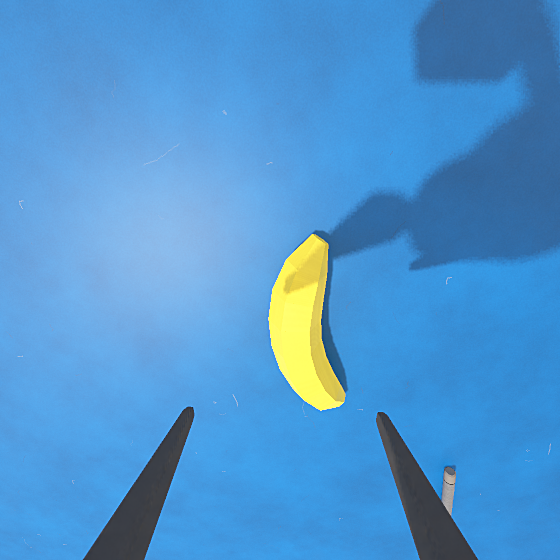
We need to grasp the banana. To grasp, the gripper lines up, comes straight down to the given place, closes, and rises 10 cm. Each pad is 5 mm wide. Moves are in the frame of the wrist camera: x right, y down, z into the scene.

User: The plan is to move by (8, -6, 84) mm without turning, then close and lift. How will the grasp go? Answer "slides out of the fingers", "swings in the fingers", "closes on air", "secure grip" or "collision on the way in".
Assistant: secure grip

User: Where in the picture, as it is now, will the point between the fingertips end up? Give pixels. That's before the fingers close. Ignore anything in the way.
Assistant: (295, 340)

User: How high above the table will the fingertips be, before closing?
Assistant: 10 mm
